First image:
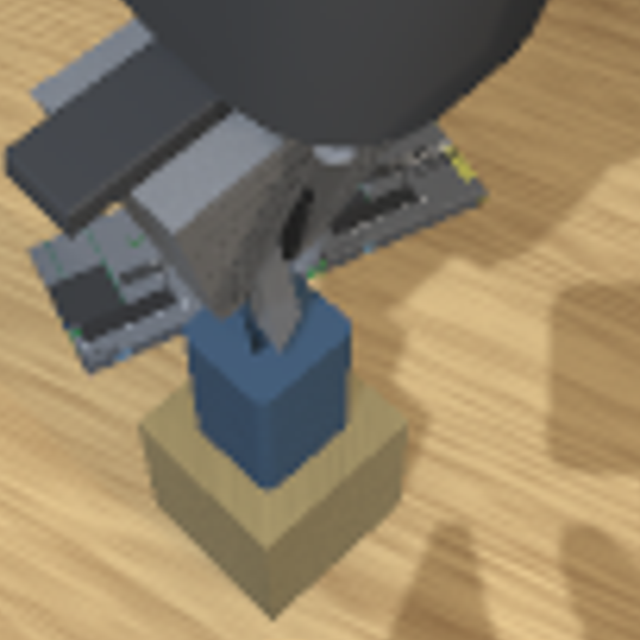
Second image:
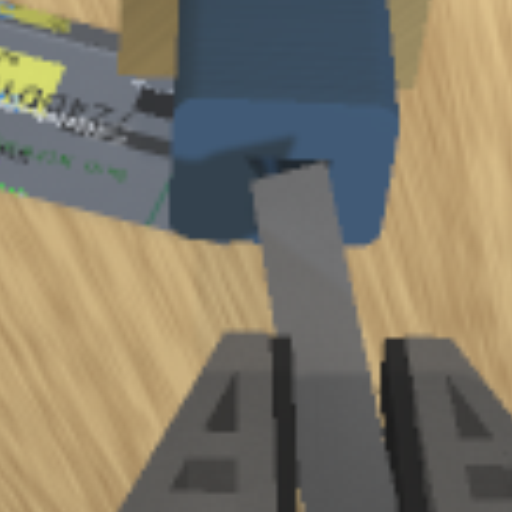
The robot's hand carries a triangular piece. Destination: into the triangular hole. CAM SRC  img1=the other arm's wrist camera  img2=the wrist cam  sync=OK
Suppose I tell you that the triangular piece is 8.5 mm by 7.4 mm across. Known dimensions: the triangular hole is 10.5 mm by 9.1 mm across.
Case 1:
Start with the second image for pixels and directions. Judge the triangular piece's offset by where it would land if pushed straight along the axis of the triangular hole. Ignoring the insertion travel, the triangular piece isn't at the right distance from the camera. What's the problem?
It's too close to the camera.

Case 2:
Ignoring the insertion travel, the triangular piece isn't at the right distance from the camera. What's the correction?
Move it farther from the camera.

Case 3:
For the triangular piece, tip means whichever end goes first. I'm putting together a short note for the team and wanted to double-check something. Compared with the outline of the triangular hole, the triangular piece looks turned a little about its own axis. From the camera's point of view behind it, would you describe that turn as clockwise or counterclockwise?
Counterclockwise

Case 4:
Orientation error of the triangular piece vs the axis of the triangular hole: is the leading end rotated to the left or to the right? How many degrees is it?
7 deg left
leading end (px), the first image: (278, 330)
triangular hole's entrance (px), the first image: (263, 330)
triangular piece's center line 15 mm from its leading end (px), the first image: (267, 289)
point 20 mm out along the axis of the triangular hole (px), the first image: (259, 269)
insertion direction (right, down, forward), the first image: [0.02, 0.51, 0.86]
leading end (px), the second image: (293, 185)
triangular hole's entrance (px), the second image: (287, 177)
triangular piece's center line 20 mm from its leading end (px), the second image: (321, 335)
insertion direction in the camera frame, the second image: [0.03, -0.66, 0.75]
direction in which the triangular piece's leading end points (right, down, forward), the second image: [-0.09, -0.68, 0.73]
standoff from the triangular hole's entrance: 5.4 mm
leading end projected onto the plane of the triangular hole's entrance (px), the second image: (292, 149)
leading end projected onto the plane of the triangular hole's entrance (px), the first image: (279, 345)
